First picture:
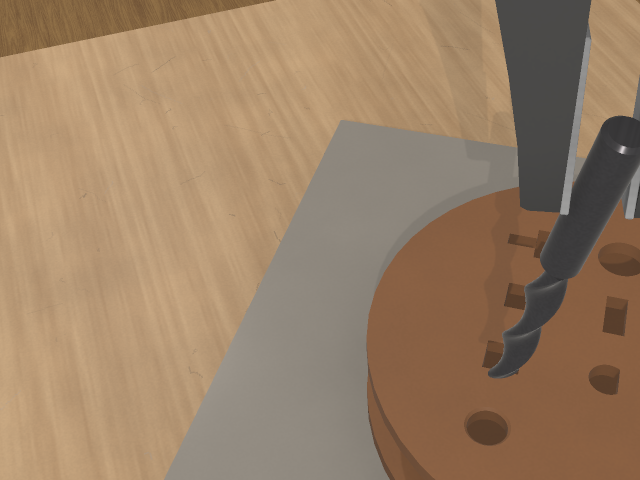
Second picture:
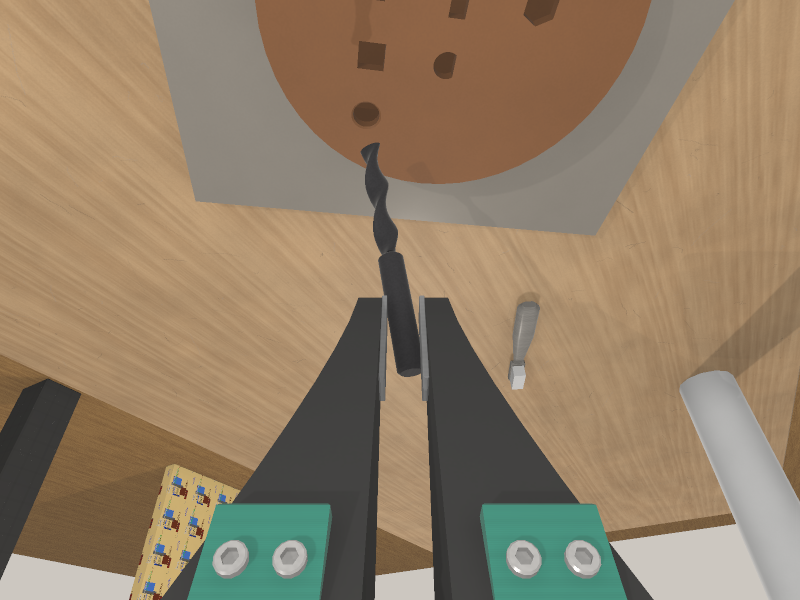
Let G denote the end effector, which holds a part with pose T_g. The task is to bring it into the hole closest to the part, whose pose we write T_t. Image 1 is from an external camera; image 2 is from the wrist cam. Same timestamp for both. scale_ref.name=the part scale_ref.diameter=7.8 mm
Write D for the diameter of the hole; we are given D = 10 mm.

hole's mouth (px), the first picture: [487, 426]
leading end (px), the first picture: [503, 370]
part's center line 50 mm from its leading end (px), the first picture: [565, 251]
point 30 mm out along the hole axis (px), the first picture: [498, 347]
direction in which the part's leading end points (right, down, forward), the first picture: [-0.06, 0.55, 0.83]
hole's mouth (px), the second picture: [366, 115]
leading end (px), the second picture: [370, 148]
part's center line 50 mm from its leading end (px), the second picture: [392, 267]
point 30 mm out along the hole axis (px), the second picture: [364, 162]
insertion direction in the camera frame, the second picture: [-0.03, -0.77, 0.64]
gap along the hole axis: 21.9 mm
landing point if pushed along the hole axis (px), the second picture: [371, 115]
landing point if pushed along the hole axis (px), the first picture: [494, 426]
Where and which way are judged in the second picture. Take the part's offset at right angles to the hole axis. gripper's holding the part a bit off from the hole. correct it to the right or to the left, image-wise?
to the left
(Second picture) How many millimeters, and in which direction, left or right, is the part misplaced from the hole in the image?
1.8 mm, right
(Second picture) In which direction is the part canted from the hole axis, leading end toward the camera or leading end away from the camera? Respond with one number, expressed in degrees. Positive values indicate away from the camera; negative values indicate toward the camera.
-11
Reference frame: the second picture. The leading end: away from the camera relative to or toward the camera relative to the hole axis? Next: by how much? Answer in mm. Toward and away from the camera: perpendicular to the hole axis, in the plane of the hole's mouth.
toward, 0.3 mm
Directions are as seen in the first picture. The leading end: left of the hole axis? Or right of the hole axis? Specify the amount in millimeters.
right, 1.8 mm
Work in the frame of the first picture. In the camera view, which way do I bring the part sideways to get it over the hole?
To the left
